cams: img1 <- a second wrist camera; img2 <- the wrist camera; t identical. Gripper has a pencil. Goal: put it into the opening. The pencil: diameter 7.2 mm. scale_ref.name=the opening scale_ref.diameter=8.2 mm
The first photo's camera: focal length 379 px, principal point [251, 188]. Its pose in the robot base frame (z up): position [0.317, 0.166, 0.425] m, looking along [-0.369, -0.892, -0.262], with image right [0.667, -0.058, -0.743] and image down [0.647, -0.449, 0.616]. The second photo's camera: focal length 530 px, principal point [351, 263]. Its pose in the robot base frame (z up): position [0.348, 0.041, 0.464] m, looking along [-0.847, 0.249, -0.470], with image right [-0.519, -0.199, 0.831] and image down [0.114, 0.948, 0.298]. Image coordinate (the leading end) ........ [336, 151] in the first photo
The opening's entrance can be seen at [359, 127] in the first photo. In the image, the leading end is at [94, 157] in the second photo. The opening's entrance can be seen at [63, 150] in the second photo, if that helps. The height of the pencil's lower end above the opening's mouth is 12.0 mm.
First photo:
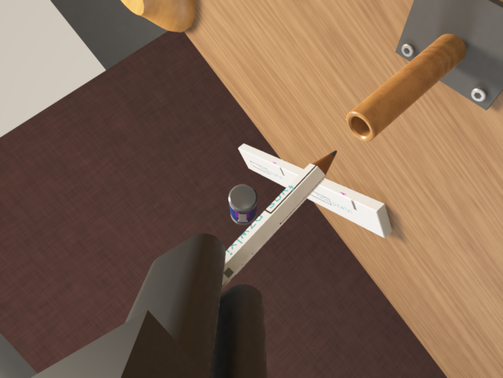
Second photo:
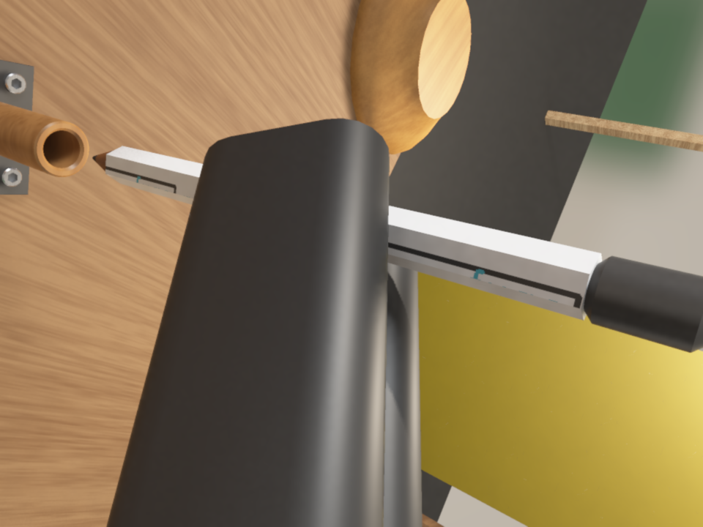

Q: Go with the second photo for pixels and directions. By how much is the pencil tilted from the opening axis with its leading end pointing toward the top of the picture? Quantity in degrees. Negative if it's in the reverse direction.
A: -2

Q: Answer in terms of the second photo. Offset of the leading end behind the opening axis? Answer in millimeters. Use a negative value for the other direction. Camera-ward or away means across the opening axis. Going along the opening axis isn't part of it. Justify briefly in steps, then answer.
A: The second photo: leading end at [94, 157], opening at [63, 150]
The first photo: leading end at [336, 151], opening at [359, 127]
Let g be the gap along the axis, d the offset away from the second photo's camera, and s the offset downward in the second photo
s ≈ -0.5 mm
In the second photo it looks 5.5 mm out along the axis: 0.53 g + 0.85 d = 5.5
In the first photo it looks 10.3 mm out along the axis: 0.84 g + 0.04 d - 0.54 s = 10.3
Solving: g = 12.0 mm, d = -1.0 mm
Final answer: -1.0

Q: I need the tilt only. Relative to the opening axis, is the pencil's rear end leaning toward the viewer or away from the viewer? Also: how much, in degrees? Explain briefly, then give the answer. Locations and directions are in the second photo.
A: If it were straight, the pencil would be seen about 34° from end-on
It's seen about 29° from end-on
Its rear end leans 34 - 29 = 5° toward the viewer, so its leading end points away from the viewer
Final answer: Toward, 5 deg
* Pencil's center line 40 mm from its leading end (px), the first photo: [254, 238]
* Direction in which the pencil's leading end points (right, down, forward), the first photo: [0.68, -0.69, 0.24]
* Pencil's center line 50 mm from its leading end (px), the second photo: [269, 203]
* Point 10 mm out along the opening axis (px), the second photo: [91, 159]
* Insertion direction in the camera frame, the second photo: [-0.83, -0.30, 0.47]
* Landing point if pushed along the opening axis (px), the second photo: [60, 146]
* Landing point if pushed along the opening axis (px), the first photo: [360, 130]

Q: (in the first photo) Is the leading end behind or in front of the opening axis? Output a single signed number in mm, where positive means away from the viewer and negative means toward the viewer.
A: 0.4
